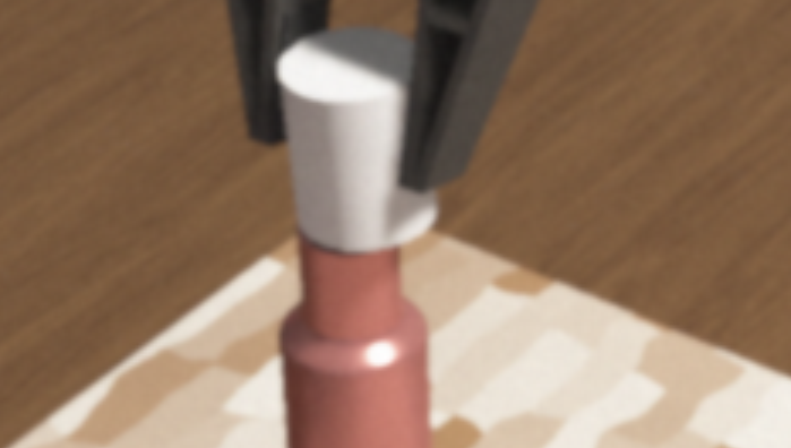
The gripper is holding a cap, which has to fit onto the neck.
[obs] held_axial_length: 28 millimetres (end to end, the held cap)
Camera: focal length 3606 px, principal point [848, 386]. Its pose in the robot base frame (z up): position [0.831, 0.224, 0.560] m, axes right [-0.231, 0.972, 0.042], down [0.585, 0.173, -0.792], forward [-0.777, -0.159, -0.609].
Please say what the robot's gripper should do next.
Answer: Swing the cap's back end 3° right, pivoting on its leading end. Move the cap 3 mm left and 2 mm away from the camera. Then guide it straight on.
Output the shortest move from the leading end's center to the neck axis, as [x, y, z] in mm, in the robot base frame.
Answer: [-0.8, -3.7, 0.0]
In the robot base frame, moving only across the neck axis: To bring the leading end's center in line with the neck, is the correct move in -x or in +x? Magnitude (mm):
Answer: -x, 1 mm
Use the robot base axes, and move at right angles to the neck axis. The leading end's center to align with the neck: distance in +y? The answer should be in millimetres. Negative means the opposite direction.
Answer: -4
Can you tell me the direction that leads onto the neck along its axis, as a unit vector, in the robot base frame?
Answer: [0.00, 0.00, -1.00]
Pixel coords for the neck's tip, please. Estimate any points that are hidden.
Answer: [347, 224]
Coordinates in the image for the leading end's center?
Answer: [367, 213]
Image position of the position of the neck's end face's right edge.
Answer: [399, 222]
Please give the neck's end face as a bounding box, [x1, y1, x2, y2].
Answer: [296, 195, 399, 254]
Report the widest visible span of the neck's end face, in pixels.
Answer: 103 px
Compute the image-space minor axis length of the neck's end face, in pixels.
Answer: 58 px
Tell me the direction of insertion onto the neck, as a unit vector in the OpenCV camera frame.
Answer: [-0.04, 0.79, 0.61]
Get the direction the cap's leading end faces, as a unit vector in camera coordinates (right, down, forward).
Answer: [0.01, 0.81, 0.59]
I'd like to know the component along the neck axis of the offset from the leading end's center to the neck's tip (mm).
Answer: 3 mm
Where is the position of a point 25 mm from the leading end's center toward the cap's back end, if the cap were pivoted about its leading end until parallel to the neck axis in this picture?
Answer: [361, 79]
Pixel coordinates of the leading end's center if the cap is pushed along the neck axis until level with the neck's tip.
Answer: [368, 231]
